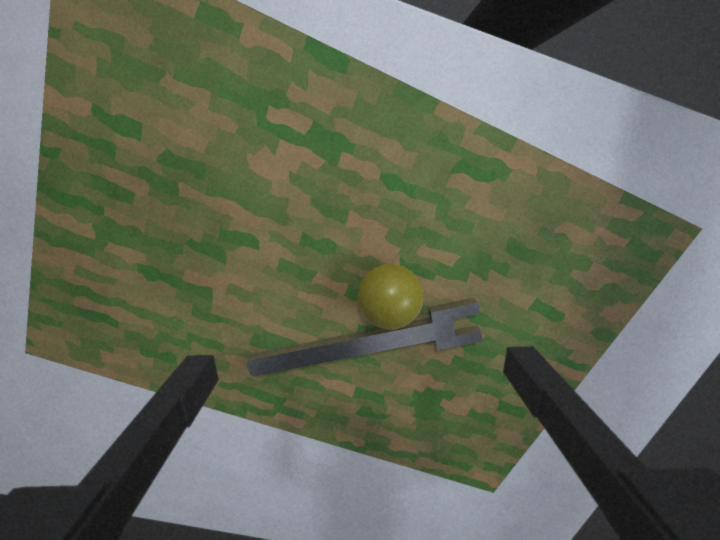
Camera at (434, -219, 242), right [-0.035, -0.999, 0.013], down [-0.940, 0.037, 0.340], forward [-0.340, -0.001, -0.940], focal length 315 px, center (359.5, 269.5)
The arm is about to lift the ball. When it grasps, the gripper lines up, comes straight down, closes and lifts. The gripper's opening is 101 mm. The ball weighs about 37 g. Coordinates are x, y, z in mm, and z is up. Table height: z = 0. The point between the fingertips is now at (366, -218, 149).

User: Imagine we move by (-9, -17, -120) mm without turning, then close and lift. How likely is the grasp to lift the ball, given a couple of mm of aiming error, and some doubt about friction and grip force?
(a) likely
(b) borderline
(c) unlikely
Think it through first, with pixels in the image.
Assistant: Open fingertips: (311, 271) and (452, 267)
Their height above the table: 29 mm
Way in: clear.
The fingers overlap it by 11 mm from their tips.
They only catch its edge, so the first finger pushes it aside.
Answer: c

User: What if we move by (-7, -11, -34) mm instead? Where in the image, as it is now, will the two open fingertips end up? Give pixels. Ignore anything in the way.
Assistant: (275, 331) and (494, 325)
